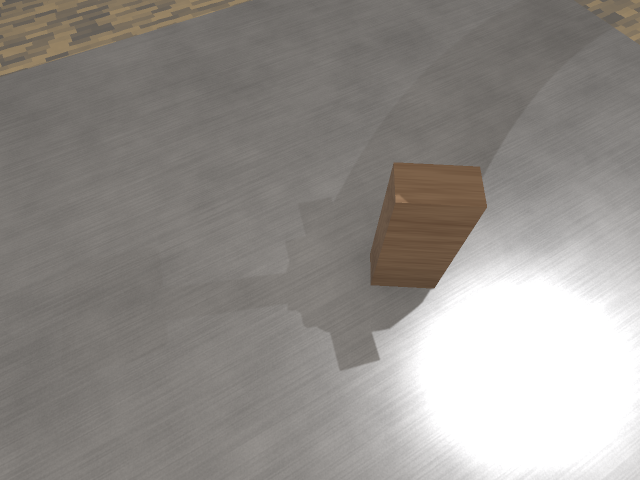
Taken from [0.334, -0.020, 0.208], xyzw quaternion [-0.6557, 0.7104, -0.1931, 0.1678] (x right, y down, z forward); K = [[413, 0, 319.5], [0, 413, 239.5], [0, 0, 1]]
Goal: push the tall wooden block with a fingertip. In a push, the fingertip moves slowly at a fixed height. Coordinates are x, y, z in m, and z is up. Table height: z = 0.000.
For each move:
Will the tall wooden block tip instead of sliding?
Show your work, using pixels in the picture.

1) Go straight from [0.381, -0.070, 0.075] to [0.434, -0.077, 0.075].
Center of mass: [416, 234]
Path: [449, 303] to [436, 180]
The push is 0.075 m up, and the edge of the base is 0.010 m past the center of mass.
Tipping takes table friction over about 0.1, and most tables have more.
Answer: Yes
